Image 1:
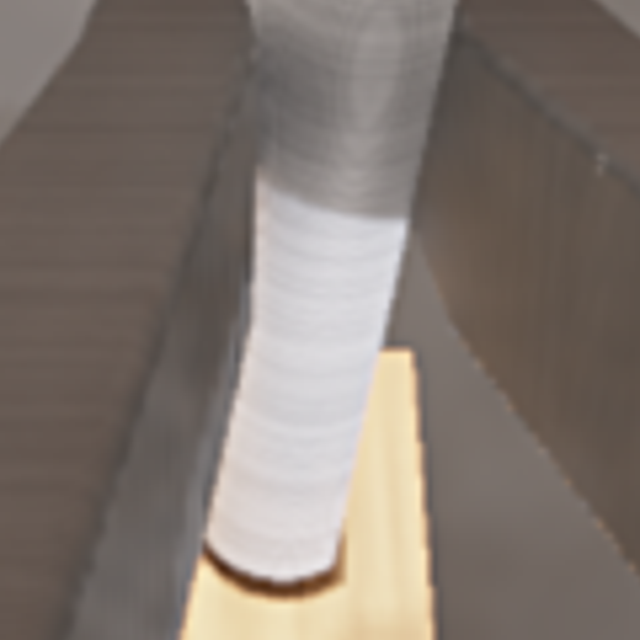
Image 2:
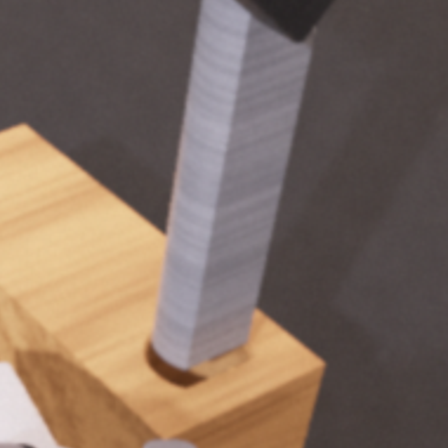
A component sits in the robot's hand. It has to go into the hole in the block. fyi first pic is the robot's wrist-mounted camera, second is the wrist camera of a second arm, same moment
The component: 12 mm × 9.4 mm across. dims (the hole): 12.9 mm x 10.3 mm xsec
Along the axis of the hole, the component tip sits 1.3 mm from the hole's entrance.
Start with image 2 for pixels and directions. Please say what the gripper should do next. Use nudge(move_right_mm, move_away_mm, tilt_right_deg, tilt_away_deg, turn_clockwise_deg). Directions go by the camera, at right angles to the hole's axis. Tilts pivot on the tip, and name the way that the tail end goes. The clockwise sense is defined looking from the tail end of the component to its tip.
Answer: nudge(0.2, -0.2, 0, 0, 0)
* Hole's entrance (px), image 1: (280, 508)
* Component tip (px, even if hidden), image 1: (278, 501)
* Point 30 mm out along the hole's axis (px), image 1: (315, 310)
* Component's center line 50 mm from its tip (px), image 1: (342, 121)
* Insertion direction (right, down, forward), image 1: [0.00, 0.52, 0.85]
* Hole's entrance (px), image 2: (198, 354)
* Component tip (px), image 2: (198, 345)
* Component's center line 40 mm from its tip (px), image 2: (252, 56)
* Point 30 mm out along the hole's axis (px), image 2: (234, 151)
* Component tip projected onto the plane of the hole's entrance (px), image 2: (197, 352)
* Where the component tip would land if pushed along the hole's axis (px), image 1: (277, 508)
